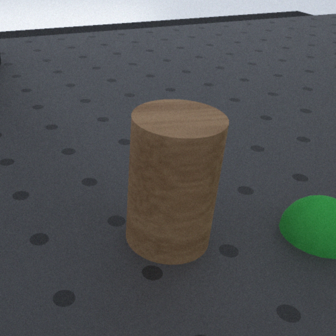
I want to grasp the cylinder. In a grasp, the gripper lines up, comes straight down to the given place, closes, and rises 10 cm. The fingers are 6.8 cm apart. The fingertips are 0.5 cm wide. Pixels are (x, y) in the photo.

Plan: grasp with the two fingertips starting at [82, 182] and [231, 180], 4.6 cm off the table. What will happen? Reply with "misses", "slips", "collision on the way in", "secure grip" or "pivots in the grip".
slips
